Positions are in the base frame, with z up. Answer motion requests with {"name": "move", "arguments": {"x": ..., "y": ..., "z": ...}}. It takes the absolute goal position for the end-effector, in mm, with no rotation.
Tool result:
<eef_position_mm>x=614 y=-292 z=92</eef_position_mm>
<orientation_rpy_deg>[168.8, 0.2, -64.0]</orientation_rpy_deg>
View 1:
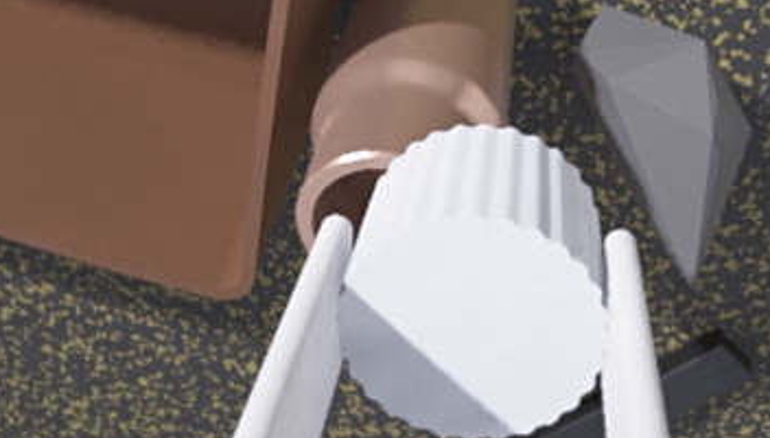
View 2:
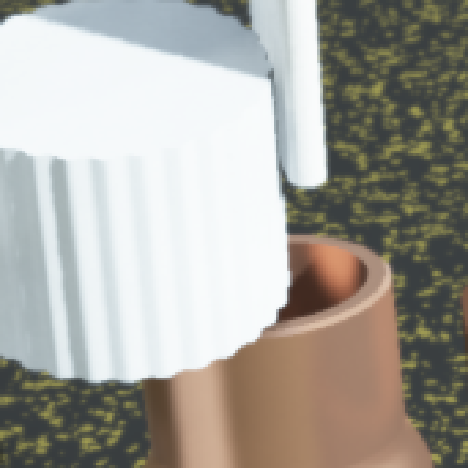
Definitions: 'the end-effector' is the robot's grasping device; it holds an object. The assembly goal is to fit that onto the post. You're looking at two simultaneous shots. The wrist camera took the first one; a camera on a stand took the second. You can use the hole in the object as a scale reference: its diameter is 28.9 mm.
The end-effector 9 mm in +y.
{"name": "move", "arguments": {"x": 614, "y": -283, "z": 92}}
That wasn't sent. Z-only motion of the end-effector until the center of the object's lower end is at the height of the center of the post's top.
{"name": "move", "arguments": {"x": 614, "y": -292, "z": 89}}
